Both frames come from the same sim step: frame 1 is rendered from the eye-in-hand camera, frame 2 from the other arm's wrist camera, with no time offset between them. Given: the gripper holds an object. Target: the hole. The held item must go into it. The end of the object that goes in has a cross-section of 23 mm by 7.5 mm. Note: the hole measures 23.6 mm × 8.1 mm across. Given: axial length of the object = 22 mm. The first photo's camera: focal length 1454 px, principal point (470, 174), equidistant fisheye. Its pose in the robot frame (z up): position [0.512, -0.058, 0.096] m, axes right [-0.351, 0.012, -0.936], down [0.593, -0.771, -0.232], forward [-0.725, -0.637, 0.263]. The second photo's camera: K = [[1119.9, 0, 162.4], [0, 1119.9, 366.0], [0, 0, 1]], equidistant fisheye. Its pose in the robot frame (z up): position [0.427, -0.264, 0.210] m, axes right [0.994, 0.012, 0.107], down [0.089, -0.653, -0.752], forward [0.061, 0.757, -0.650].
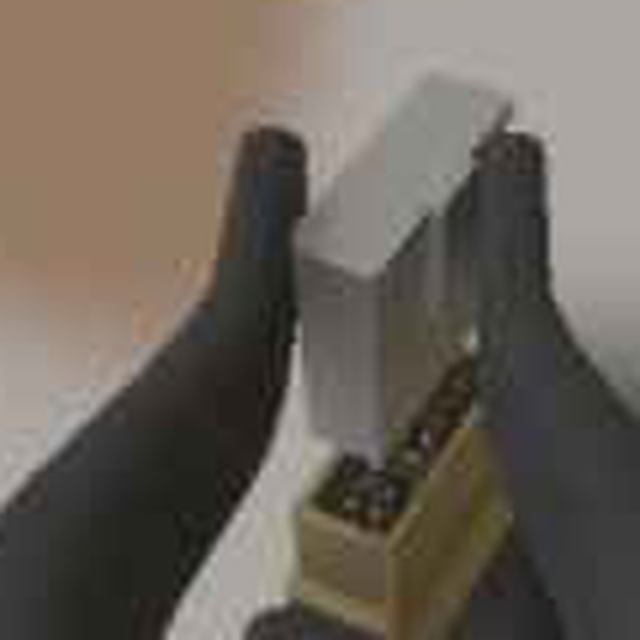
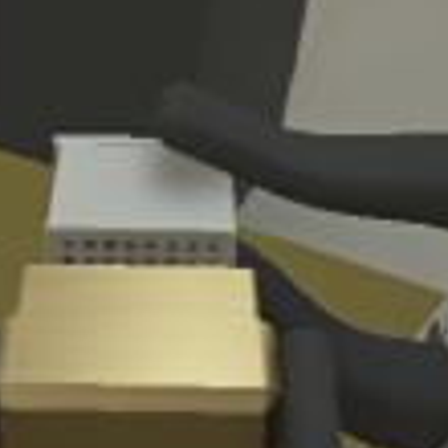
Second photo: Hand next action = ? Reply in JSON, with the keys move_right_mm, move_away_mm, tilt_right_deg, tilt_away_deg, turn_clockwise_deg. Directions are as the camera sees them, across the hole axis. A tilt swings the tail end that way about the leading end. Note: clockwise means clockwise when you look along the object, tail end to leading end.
{"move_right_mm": 0.0, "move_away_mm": 0.0, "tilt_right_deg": 0, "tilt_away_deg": 0, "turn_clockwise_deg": 0}
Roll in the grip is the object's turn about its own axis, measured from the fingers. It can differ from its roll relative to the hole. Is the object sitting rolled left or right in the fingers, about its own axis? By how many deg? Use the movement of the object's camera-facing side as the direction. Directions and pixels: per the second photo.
left, 25.3°
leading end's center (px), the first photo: (406, 362)
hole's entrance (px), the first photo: (407, 432)
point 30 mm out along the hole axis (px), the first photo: (404, 186)
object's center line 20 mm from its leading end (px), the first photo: (404, 190)
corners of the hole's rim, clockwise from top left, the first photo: (426, 336), (500, 363), (386, 539), (306, 505)
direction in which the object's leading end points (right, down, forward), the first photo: [-0.02, 0.77, 0.64]
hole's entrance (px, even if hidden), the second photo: (138, 302)
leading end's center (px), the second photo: (140, 254)
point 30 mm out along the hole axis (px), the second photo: (144, 170)
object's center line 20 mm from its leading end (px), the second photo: (144, 172)
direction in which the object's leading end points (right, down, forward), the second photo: [-0.01, 0.65, -0.76]
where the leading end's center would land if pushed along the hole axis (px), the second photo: (138, 302)
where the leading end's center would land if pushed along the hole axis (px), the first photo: (407, 432)
